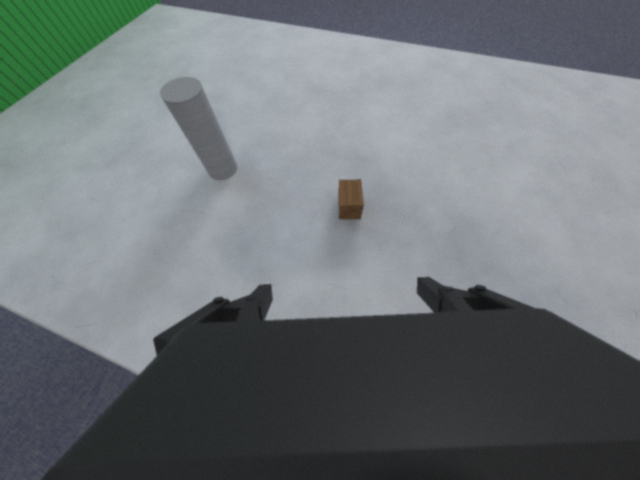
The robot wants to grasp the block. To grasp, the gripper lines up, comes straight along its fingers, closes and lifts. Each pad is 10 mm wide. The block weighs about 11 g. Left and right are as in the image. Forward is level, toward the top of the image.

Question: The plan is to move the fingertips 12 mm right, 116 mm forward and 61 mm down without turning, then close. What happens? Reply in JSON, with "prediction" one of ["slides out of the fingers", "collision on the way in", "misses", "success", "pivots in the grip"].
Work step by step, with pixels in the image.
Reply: Open fingertips: (306, 193) and (388, 189)
Their height above the table: 22 mm
Way in: clear.
The fingers overlap it by 9 mm from their tips.
Width at the pads: 22 mm
Once gripped, the pads press on it head-on.
Weight: about 11 g
Center of mass: (349, 199)
The pads can hold that.
Answer: {"prediction": "success"}

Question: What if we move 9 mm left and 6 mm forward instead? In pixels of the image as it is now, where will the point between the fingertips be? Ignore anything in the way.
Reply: (328, 279)

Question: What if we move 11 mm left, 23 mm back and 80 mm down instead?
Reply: (325, 345)

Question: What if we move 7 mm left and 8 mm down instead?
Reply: (331, 292)

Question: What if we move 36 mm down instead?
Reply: (341, 303)
